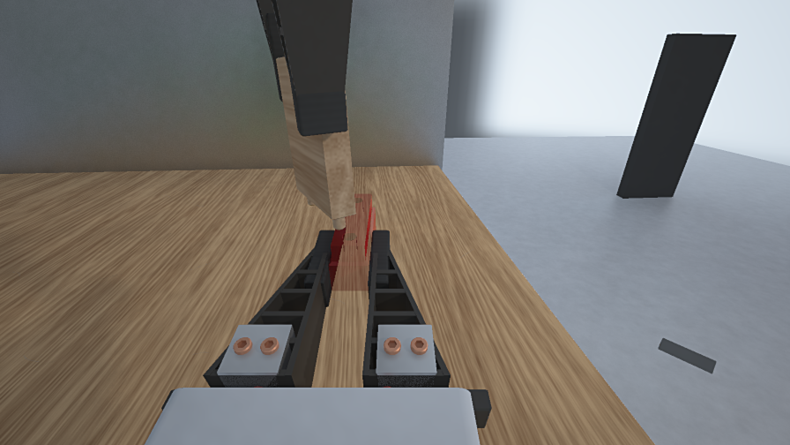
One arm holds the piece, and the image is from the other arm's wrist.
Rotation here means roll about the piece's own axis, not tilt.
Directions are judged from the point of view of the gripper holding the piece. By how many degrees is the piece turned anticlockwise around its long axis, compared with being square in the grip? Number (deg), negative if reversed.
9

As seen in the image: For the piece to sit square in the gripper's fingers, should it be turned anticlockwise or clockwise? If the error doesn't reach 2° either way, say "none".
clockwise
